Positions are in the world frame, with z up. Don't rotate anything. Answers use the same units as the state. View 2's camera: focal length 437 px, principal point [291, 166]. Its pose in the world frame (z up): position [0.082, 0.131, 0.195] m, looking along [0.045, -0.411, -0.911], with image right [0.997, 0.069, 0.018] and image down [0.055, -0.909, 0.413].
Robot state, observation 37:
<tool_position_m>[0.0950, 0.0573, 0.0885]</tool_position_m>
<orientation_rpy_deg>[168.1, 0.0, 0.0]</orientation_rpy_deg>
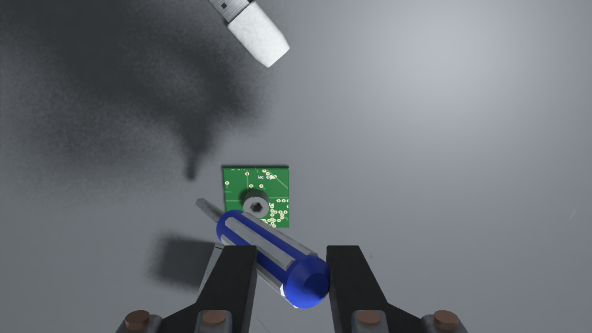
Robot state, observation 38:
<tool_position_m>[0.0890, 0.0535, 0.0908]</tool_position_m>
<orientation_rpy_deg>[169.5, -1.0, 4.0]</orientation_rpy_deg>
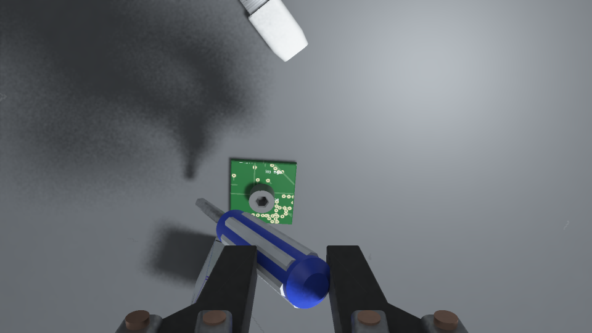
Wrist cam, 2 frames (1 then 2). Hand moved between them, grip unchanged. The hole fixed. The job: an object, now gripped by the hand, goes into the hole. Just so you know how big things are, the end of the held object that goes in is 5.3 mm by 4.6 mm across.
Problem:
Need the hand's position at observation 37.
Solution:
[0.0950, 0.0573, 0.0885]
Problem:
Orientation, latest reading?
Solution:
[169.5, -1.0, 4.0]
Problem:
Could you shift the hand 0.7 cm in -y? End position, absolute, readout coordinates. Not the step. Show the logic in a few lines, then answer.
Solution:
Now at [0.0890, 0.0535, 0.0908]
Move by [0.0000, -0.0070, 0.0000]
x: 0.0890 + 0.0000 = 0.0890
y: 0.0535 - 0.0070 = 0.0465
z: 0.0908 + 0.0000 = 0.0908
Final answer: [0.0890, 0.0465, 0.0908]
